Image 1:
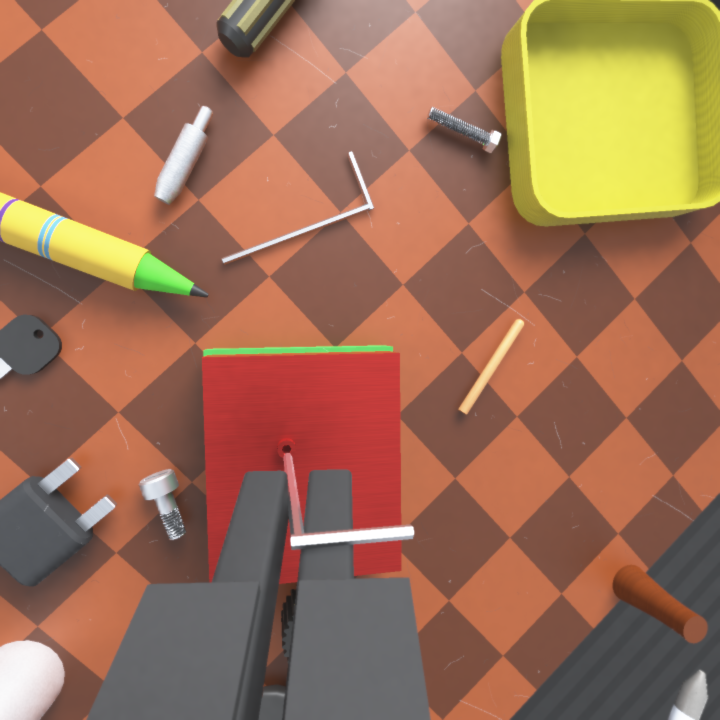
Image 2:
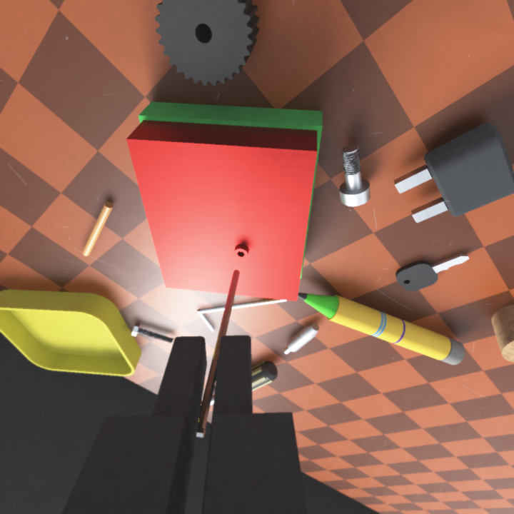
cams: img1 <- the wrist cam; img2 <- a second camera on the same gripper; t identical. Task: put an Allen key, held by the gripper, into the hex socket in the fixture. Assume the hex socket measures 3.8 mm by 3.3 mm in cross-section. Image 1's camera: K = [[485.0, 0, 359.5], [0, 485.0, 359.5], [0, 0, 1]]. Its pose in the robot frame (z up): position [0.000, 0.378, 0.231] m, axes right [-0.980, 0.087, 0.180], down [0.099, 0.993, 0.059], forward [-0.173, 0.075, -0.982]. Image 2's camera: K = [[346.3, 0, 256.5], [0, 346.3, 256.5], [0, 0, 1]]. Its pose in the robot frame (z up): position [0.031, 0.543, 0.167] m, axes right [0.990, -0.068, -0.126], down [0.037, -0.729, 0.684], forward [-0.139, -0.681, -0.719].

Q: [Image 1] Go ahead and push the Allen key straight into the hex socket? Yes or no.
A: Yes. It's lined up and straight, so guide it straight in.
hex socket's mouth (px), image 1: (286, 449)
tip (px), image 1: (287, 456)
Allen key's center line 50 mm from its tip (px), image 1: (293, 503)
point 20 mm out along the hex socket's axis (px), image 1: (288, 463)
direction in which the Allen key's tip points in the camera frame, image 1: [-0.18, -0.06, 0.98]
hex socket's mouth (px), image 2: (240, 254)
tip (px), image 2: (236, 271)
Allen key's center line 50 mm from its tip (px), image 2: (214, 366)
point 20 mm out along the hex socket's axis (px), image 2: (233, 283)
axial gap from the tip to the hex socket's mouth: 12 mm
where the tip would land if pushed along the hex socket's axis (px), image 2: (240, 254)
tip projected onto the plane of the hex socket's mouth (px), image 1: (286, 448)
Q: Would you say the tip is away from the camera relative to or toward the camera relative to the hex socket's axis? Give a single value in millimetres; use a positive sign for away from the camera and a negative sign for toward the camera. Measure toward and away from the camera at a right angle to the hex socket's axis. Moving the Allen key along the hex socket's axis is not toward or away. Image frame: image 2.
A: 0
